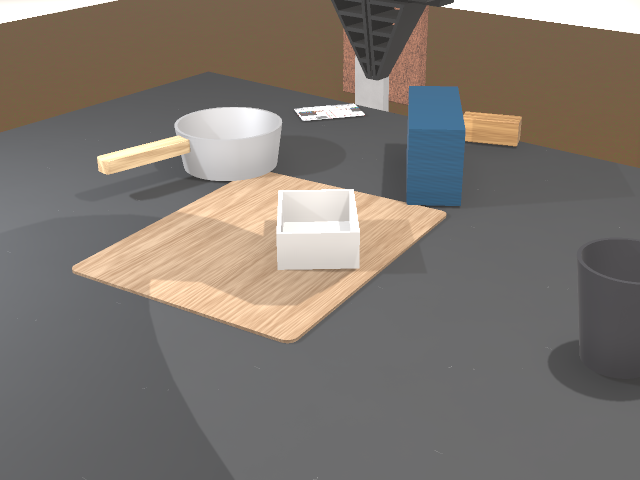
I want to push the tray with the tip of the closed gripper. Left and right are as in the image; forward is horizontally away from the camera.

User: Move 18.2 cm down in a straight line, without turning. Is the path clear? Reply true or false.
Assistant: false
